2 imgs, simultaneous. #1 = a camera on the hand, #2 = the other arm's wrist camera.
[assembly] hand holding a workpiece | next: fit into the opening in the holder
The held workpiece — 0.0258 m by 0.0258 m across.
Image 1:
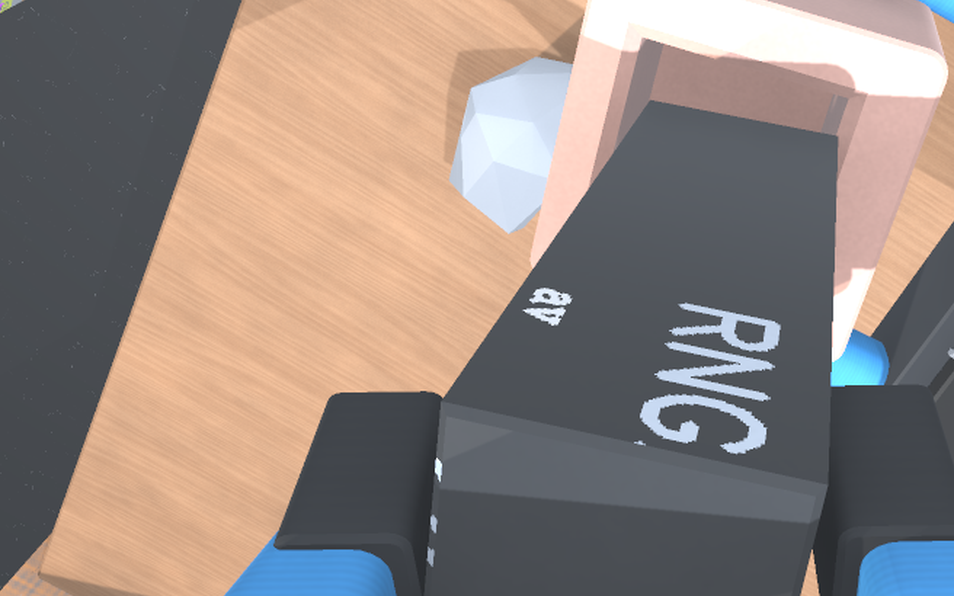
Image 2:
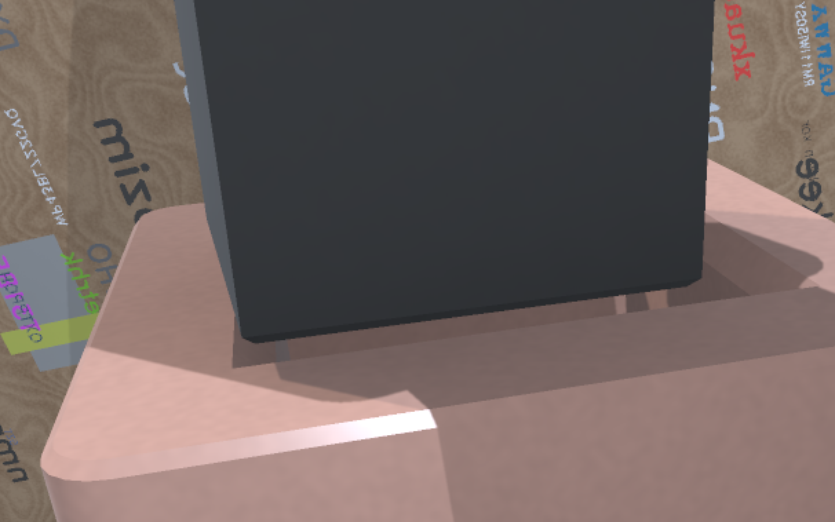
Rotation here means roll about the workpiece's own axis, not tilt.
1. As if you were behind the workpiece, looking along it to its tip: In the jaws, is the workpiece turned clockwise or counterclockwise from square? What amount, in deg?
10 degrees clockwise
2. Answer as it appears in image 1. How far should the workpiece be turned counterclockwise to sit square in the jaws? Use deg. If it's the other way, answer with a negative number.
+10
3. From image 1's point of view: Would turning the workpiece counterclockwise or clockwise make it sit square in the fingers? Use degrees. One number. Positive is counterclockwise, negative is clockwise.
+10
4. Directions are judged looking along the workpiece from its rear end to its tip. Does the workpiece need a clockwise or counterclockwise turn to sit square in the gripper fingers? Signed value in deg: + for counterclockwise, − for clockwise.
+10
